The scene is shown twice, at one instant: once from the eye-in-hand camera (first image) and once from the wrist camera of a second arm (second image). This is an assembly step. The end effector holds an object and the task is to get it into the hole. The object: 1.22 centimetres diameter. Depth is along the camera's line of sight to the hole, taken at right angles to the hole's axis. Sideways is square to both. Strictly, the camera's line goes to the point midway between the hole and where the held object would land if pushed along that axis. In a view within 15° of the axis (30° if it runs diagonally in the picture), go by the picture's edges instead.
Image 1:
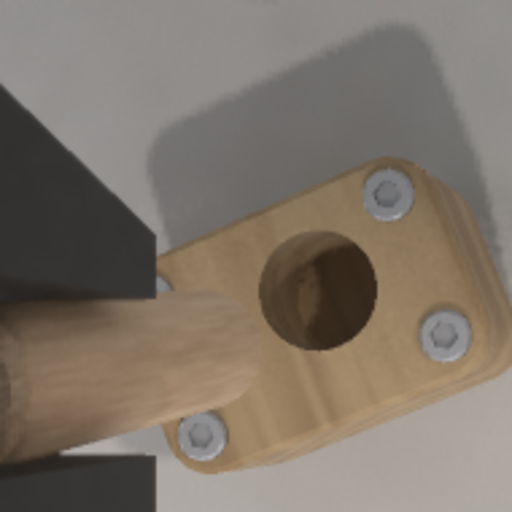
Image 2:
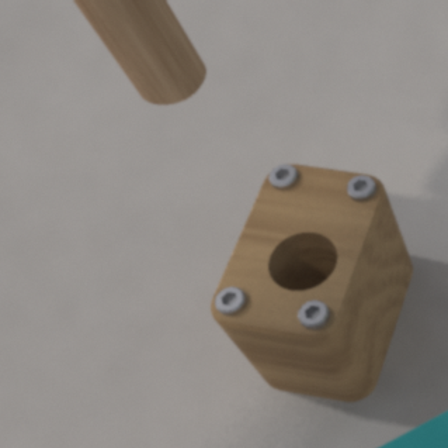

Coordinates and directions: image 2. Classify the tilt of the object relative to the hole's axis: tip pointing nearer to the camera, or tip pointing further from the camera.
nearer
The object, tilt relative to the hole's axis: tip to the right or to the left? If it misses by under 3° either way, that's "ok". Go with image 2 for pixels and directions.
ok
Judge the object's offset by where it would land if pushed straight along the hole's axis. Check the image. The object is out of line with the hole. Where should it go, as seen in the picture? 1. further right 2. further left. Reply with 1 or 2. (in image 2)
1
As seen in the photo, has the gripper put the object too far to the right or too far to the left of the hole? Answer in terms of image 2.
It has put it too far to the left.
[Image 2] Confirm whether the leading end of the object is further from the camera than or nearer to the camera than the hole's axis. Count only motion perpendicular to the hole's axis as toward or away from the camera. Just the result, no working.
further
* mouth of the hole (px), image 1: (317, 290)
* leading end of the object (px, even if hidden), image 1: (206, 349)
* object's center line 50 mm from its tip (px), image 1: (21, 379)
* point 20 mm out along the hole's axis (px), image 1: (279, 282)
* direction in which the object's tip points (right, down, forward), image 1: [0.31, -0.06, 0.95]
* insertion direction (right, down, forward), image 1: [0.32, 0.00, 0.95]
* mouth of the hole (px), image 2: (302, 261)
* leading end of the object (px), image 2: (175, 83)
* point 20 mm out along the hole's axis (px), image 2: (273, 209)
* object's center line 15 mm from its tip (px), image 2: (130, 15)
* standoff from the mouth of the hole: 52.0 mm
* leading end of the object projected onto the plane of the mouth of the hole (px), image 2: (273, 245)
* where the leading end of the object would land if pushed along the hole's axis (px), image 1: (320, 356)
